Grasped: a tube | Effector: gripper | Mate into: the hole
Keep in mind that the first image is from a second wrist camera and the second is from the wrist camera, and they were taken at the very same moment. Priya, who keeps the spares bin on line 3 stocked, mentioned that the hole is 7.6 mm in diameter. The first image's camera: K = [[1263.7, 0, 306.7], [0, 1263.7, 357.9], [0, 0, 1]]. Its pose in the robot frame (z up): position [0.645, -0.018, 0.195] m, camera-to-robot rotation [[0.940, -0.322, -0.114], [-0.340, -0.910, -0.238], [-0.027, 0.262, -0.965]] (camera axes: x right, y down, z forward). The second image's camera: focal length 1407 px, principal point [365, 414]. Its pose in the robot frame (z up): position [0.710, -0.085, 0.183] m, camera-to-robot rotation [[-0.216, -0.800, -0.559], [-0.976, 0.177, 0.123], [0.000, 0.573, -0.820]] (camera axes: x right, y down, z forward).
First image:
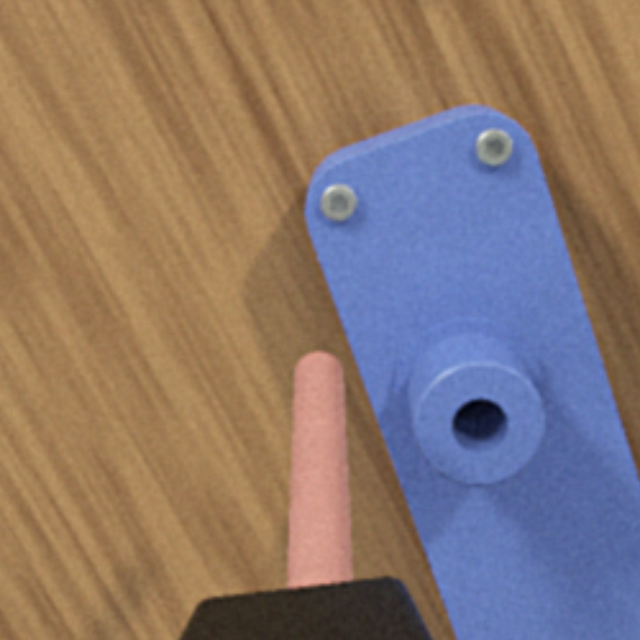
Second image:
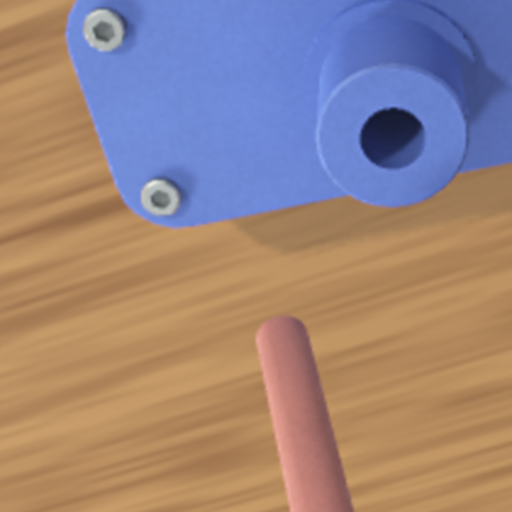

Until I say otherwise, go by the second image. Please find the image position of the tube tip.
[282, 337]

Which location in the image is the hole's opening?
[392, 138]

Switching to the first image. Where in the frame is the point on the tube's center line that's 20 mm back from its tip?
[319, 453]

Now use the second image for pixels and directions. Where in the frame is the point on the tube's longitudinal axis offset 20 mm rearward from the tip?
[305, 437]

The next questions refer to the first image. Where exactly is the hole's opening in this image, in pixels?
[479, 425]

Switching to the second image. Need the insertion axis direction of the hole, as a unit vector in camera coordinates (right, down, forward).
[0.00, -0.57, 0.82]

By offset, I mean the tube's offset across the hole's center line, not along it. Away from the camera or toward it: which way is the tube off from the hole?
away

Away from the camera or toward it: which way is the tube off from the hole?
away

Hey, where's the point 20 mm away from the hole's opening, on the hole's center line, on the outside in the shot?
[395, 219]

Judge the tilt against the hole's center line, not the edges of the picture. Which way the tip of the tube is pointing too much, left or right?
It points too much to the left.

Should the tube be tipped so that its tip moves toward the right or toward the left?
Its tip should move toward the right.

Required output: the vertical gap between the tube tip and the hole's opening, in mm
11.0

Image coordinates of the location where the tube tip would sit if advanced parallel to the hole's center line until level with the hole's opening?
[286, 290]

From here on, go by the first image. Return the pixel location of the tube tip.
[318, 374]

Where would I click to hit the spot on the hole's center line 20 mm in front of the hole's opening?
[497, 478]

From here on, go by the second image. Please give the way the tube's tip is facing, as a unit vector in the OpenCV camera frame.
[-0.17, -0.57, 0.81]

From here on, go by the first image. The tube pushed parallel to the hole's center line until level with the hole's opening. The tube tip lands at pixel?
[320, 351]

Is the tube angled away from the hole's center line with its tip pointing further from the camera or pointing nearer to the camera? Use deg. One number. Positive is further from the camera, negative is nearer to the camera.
-9.7

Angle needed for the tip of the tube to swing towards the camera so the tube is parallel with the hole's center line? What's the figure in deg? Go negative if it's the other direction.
-9.7
